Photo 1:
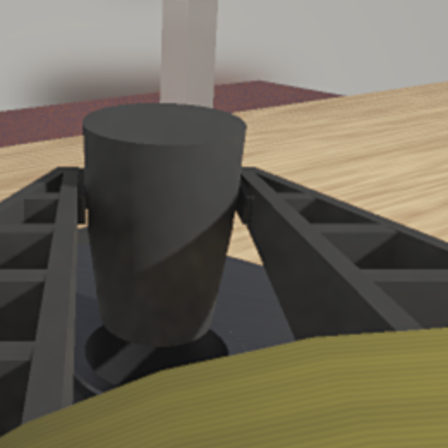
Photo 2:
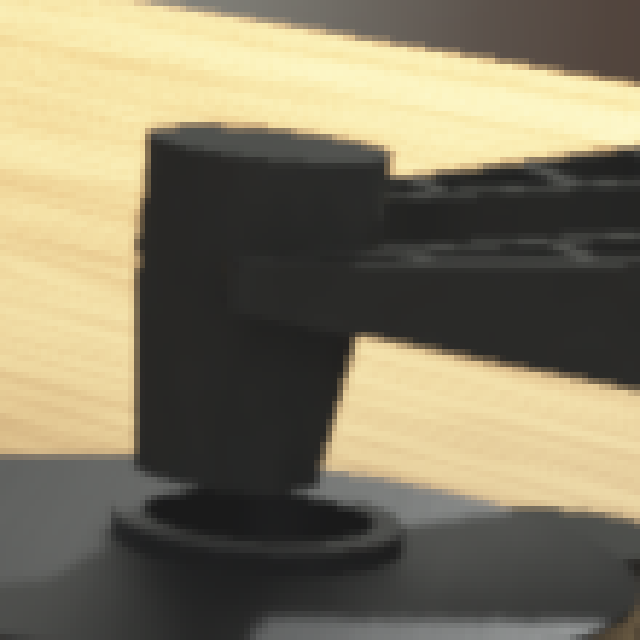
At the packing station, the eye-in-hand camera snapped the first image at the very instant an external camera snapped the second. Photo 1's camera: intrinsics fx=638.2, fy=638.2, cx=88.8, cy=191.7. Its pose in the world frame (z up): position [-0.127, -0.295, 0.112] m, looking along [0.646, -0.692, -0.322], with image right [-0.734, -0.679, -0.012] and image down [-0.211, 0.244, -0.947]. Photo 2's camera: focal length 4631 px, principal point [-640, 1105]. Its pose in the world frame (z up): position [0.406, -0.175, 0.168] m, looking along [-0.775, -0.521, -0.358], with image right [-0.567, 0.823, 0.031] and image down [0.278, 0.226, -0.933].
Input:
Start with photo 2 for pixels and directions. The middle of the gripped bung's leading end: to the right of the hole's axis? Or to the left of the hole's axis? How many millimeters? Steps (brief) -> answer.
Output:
Leading end at [225, 472], hole at [258, 515]
Gap along the axis ≈ 4.8 mm
Pushed straight in, it lands at [221, 515]
Its miss has a component of 36.8 px to the left
Scale that way ≈ 9.16 px/mm
Offset = 36.8 / 9.16 = 4.0 mm
Answer: 4.0 mm left

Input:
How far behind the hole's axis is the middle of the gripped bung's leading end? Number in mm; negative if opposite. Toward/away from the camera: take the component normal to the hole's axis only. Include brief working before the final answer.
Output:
Photo 2: leading end at [225, 472], hole at [258, 515]
Photo 1: leading end at [155, 314], hole at [156, 349]
Let g be the gap along the axis, d the offset away from photo 2's camera, and s the offset to the right in photo 2
s ≈ -4.0 mm
In photo 2 it looks 4.3 mm out along the axis: 0.97 g + 0.23 d = 4.3
In photo 1 it looks -0.4 mm across the axis (right is positive): 0.97 d - 0.23 s = -0.4
Solving: g = 4.8 mm, d = -1.4 mm
Answer: -1.4

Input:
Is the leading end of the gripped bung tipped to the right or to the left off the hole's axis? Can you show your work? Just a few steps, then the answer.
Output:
Leading end at [225, 472]
30 mm back along its center line: [262, 200]
If it were straight, that would be at [252, 200]
The difference has a component of 9.6 px to the right
At about 9.38 px/mm, that's 9.6 / 9.38 = 1.0 mm
Its upper end leans asin(1.0 / 30) = 2° that way, so its leading end points to the left
Answer: left

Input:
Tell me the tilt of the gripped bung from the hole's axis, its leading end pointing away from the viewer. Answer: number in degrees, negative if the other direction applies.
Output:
-1

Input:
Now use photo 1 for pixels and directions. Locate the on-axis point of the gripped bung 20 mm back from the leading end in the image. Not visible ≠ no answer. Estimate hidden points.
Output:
[159, 213]

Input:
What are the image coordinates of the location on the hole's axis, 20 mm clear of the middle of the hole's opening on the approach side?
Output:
[158, 246]

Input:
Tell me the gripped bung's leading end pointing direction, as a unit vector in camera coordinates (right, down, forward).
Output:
[0.00, 0.93, 0.36]

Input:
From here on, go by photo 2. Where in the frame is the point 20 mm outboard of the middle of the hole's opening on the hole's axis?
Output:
[276, 336]

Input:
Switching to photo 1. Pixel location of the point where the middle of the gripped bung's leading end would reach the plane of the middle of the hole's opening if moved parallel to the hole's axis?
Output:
[154, 336]
